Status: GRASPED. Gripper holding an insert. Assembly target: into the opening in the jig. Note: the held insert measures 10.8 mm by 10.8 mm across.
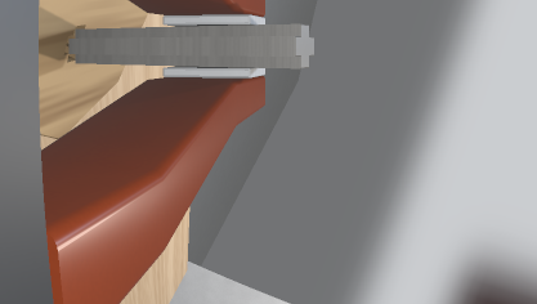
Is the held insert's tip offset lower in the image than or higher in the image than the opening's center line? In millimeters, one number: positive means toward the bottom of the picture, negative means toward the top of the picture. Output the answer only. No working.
0.4
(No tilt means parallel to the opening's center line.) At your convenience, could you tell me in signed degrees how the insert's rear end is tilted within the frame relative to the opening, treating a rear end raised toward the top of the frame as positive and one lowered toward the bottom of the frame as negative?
+15°
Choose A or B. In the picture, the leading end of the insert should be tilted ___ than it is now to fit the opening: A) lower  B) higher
B
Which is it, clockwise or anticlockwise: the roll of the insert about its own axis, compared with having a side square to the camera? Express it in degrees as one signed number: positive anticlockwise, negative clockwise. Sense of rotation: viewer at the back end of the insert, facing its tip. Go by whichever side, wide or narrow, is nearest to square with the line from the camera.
0
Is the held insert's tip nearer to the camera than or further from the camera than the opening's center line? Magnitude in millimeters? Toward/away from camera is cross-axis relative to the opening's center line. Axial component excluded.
Nearer, 1.3 mm
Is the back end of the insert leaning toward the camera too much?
Yes
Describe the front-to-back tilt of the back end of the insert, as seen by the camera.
Leaning toward the camera
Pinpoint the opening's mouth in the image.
(76, 43)
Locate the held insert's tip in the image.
(80, 46)
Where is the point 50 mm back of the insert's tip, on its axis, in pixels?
(206, 46)
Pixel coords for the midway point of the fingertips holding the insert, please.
(224, 46)
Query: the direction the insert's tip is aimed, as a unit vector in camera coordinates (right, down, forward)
[-0.89, 0.00, 0.46]
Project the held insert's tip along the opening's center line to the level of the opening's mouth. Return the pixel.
(74, 43)
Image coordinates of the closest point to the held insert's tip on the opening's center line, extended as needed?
(82, 46)
